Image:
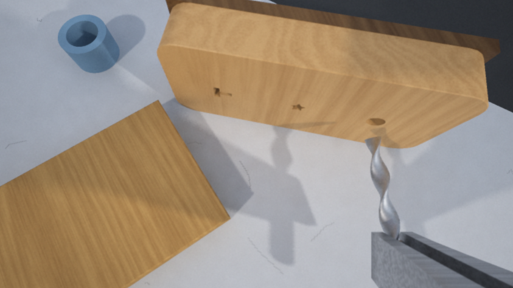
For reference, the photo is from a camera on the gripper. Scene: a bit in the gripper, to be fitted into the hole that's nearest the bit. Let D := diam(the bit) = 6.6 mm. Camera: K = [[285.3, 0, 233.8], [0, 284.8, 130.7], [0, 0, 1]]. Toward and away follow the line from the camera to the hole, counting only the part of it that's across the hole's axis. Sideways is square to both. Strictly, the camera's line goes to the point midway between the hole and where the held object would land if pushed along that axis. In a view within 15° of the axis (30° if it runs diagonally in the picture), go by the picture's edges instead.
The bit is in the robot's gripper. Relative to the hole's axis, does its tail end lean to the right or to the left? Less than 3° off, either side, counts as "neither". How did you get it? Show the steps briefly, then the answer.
Leading end at (372, 138)
30 mm back along its center line: (388, 214)
If it were straight, that would be at (369, 213)
The difference has a component of 19.2 px to the right
At about 3.08 px/mm, that's 19.2 / 3.08 = 6.2 mm
Its tail end leans asin(6.2 / 30) = 12° that way, so its leading end points to the left
Answer: right
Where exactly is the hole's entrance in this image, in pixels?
(375, 121)
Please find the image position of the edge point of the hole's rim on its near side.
(375, 118)
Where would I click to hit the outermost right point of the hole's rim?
(385, 122)
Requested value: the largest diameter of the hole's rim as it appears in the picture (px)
20
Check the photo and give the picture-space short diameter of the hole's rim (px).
7
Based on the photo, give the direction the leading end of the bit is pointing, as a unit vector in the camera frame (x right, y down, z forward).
[0.00, -0.92, 0.39]
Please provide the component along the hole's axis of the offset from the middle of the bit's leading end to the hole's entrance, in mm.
8.6
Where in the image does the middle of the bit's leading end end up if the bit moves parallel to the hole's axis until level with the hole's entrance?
(373, 119)
